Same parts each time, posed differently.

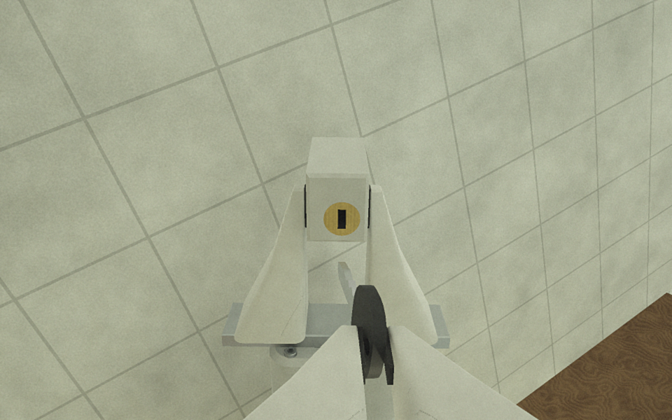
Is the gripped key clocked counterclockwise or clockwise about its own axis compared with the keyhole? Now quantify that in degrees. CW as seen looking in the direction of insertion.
Clockwise, 5 degrees
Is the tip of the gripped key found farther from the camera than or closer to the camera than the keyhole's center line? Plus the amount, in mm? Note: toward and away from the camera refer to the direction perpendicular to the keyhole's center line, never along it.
Farther, 5.0 mm
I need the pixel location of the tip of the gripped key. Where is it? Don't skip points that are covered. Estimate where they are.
(341, 264)
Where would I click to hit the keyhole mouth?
(341, 219)
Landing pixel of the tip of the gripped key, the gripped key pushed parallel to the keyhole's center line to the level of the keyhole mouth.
(340, 232)
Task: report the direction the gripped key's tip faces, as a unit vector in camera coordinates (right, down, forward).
[-0.17, -0.37, 0.91]

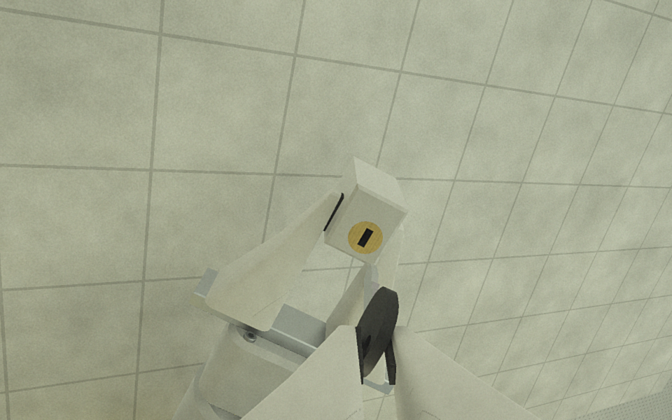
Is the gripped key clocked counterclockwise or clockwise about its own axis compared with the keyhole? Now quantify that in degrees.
Counterclockwise, 3 degrees
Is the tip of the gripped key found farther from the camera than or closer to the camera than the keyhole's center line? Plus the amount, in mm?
Closer, 1.1 mm
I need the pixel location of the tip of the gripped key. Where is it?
(371, 266)
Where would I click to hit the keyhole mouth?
(365, 237)
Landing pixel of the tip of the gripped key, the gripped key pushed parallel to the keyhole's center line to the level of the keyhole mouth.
(367, 234)
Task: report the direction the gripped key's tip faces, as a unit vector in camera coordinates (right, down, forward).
[0.06, -0.34, 0.94]

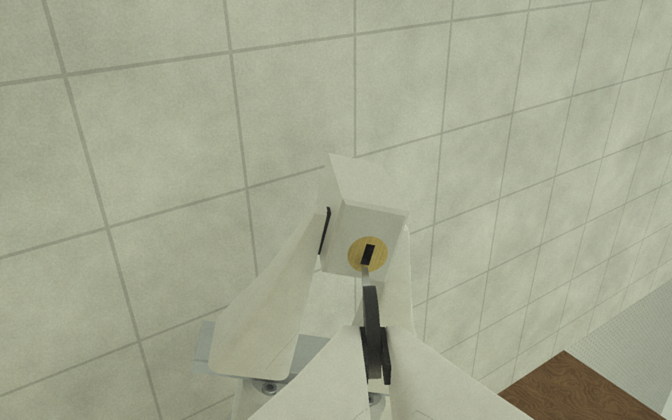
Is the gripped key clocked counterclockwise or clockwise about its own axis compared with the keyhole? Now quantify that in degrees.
Counterclockwise, 17 degrees
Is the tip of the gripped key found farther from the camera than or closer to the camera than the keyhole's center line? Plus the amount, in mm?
Farther, 3.7 mm
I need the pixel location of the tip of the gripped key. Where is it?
(364, 270)
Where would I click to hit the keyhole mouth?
(367, 254)
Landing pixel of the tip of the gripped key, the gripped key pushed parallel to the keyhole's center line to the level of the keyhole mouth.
(363, 267)
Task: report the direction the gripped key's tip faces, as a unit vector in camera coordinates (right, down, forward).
[0.00, -0.32, 0.95]
